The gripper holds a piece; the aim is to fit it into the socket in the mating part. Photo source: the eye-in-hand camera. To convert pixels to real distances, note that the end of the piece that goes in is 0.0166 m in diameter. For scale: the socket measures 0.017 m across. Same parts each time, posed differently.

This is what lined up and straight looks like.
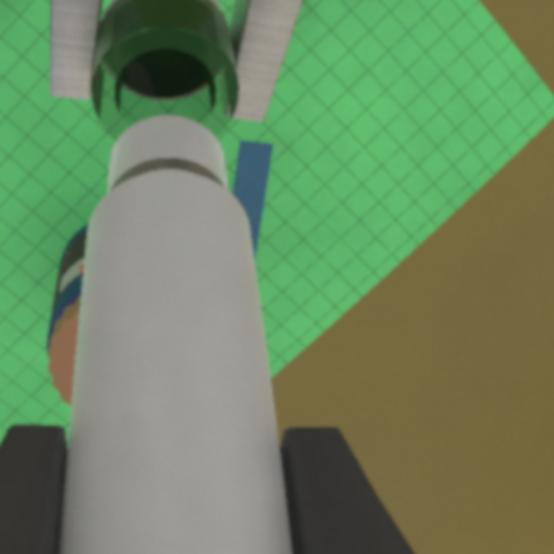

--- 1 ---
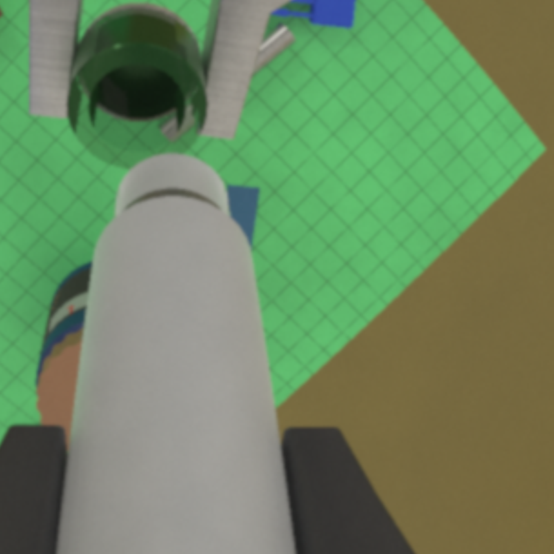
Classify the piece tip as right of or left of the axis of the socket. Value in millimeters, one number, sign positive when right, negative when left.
6
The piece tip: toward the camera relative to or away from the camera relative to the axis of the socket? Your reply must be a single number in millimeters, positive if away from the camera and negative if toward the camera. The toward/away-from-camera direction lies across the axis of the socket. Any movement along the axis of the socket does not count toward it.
3
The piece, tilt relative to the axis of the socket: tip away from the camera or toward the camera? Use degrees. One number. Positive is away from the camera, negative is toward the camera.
3
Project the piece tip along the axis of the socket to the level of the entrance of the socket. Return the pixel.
[168, 125]

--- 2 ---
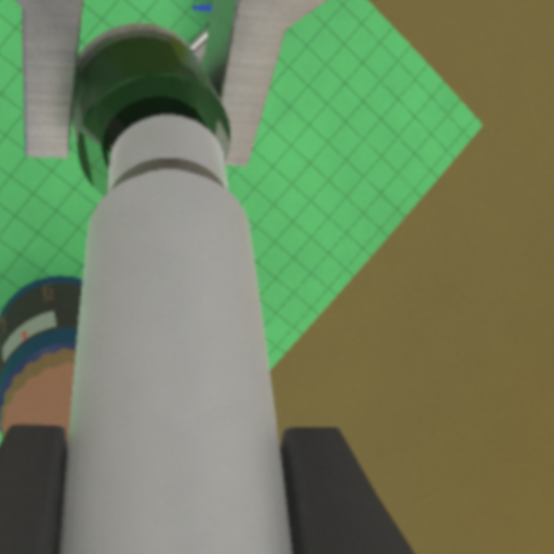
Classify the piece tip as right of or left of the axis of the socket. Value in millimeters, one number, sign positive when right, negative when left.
1
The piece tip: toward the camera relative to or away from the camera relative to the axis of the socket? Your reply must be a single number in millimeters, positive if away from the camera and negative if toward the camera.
-3
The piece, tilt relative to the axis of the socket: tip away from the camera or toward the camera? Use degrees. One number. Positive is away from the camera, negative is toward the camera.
-1
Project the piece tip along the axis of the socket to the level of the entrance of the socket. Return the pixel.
[155, 129]

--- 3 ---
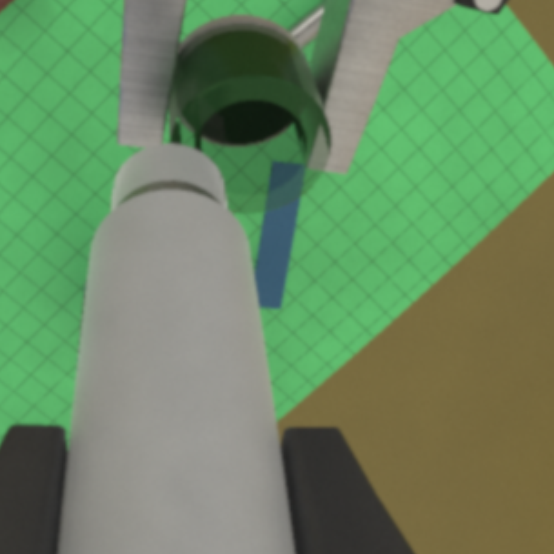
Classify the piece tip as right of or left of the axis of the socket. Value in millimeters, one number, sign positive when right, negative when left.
-13
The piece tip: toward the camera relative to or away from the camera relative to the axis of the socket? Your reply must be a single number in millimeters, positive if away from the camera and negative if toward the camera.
3
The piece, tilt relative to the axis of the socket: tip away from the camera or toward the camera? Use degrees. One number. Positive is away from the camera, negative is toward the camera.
5
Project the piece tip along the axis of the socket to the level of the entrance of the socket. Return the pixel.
[168, 173]

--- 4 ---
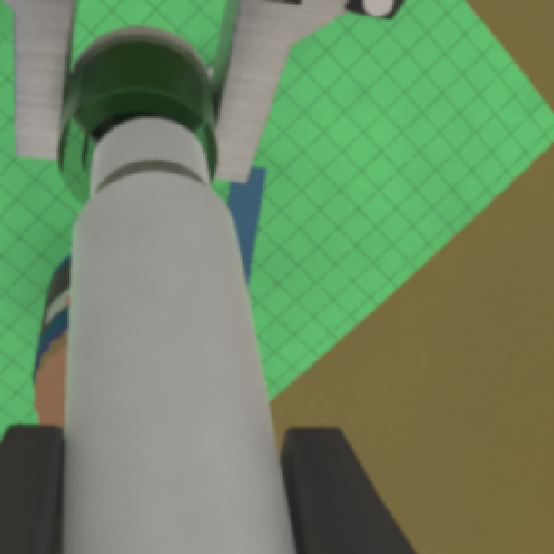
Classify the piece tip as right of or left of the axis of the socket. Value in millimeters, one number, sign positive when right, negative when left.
2
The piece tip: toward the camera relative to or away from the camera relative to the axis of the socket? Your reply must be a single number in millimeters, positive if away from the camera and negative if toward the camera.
-2
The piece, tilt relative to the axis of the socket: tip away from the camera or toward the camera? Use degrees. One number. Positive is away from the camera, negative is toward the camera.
0
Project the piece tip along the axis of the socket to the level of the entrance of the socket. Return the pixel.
[148, 146]

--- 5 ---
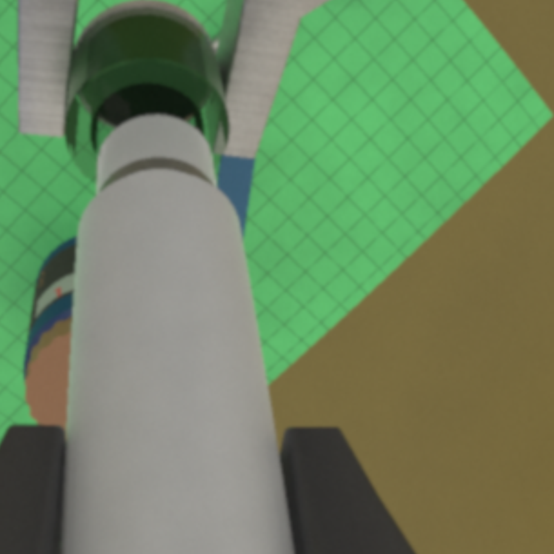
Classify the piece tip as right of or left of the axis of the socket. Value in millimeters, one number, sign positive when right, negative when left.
1
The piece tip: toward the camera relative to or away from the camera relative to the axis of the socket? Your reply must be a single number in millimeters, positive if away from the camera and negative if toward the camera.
2
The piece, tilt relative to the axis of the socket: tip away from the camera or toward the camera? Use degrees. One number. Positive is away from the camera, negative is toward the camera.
0
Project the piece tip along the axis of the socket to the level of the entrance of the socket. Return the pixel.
[153, 145]

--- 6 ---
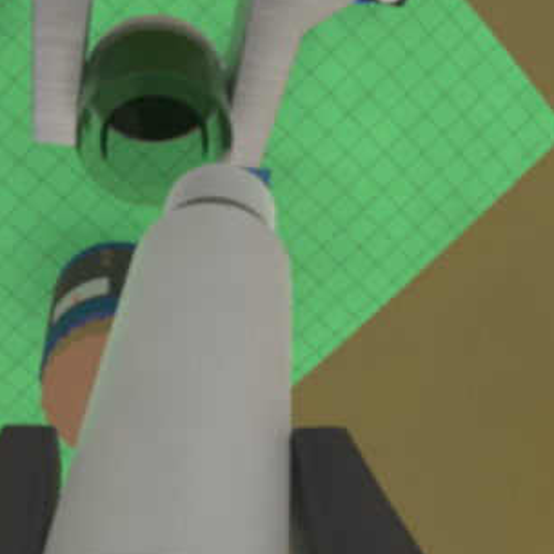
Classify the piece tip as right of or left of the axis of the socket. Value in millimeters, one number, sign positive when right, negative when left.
9
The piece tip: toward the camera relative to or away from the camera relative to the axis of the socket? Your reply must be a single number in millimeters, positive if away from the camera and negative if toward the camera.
7
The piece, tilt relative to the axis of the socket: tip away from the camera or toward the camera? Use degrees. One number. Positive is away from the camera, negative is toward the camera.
9
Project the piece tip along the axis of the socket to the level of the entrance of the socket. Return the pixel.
[216, 176]

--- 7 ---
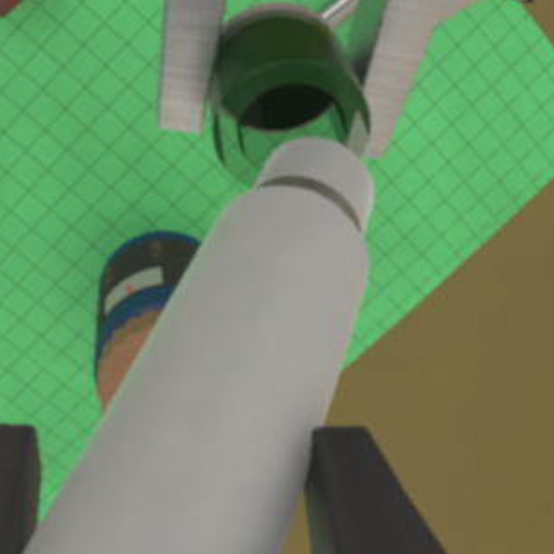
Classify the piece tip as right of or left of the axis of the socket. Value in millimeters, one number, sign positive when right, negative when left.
2
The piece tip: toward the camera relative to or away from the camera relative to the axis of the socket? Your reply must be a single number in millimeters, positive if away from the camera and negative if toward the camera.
3
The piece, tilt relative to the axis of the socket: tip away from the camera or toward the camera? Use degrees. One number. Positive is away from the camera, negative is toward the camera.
9
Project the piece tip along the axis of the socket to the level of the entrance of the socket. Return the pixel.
[308, 147]
